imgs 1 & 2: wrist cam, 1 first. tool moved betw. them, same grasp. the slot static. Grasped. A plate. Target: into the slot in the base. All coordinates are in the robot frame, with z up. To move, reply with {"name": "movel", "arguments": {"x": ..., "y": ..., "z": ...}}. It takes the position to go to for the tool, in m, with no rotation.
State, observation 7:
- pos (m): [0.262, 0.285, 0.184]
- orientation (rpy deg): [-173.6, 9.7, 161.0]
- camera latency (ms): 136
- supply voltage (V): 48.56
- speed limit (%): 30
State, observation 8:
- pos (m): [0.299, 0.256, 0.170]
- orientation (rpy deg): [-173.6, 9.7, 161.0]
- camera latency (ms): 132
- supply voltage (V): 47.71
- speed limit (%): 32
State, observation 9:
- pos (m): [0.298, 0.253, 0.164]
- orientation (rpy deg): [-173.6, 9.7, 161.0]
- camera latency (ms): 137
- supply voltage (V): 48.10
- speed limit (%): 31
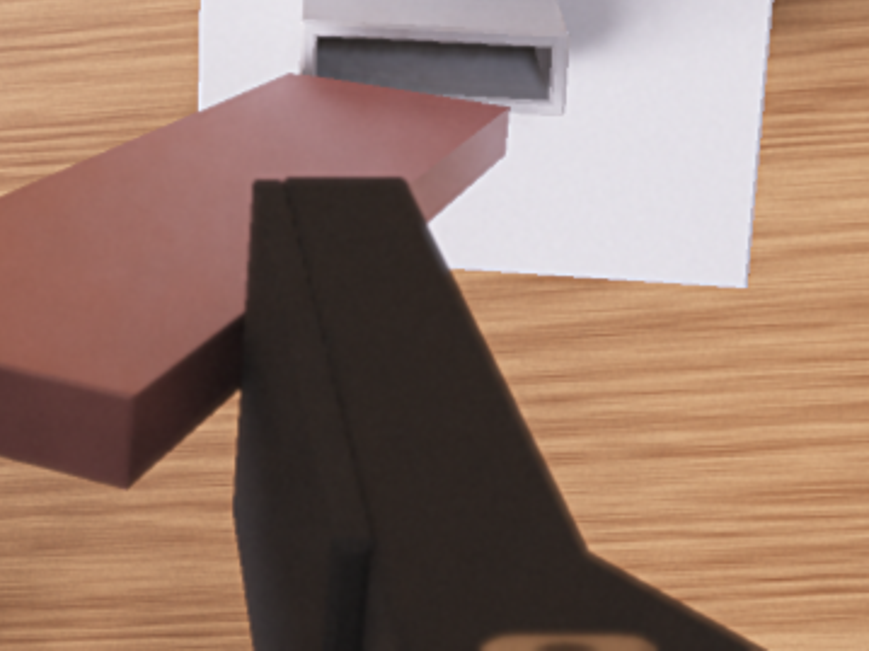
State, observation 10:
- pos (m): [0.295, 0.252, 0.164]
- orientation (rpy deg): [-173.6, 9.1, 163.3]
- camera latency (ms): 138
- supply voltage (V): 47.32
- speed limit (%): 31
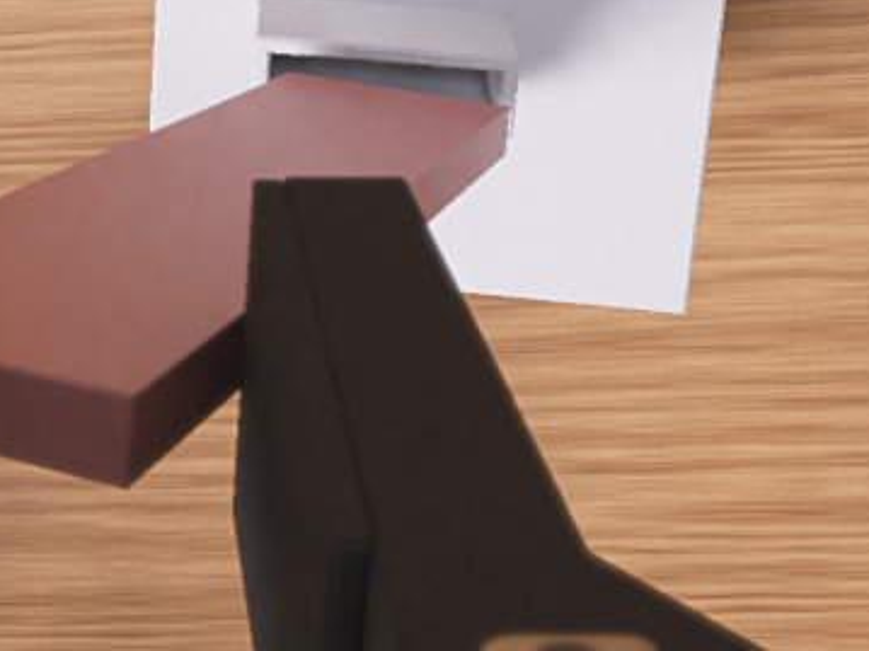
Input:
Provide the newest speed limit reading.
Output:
31%
